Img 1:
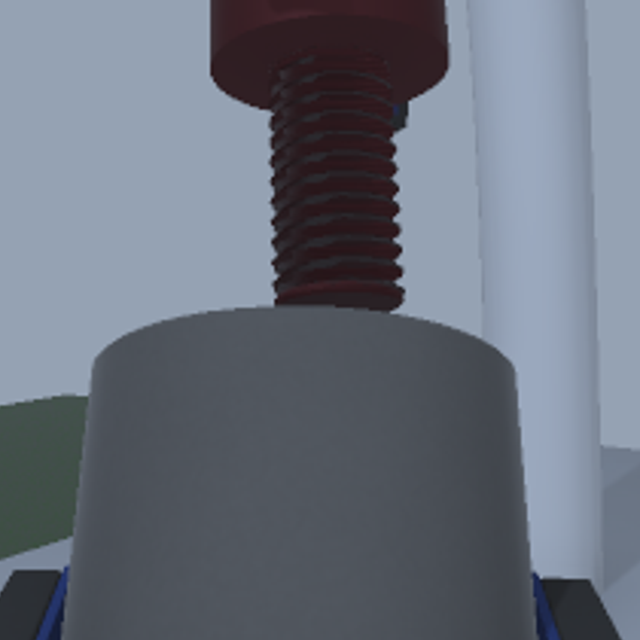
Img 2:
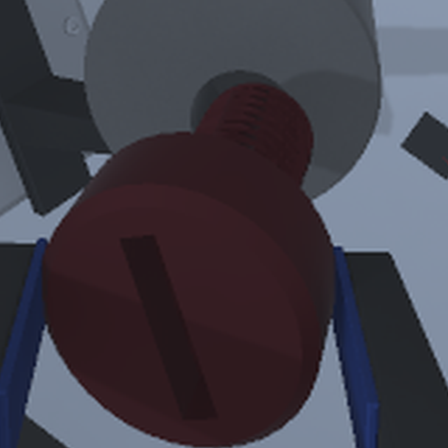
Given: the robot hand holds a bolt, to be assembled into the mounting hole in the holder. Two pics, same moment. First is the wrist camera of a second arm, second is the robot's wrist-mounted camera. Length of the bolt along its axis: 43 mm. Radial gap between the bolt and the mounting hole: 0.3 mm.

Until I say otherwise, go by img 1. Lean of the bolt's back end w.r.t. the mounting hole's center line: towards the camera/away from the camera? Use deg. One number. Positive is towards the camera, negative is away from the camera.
8.2
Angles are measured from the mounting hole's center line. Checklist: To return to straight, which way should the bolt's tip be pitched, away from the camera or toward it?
The tip should be pitched 8.2° toward the camera.
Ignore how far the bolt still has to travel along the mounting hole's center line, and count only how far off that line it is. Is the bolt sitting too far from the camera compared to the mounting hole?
Yes
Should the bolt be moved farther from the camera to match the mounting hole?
No
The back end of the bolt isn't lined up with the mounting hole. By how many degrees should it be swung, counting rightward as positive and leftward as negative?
+2.2°
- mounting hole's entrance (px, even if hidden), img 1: [362, 379]
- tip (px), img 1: [339, 306]
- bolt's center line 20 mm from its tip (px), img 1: [332, 147]
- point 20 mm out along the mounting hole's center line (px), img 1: [360, 214]
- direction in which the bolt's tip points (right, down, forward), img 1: [0.03, 0.94, -0.35]
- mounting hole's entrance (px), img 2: [243, 121]
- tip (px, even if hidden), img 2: [260, 131]
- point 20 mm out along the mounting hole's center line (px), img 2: [231, 190]
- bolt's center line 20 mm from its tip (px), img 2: [225, 207]
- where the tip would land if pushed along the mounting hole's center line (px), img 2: [264, 100]
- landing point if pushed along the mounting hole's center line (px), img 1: [339, 390]
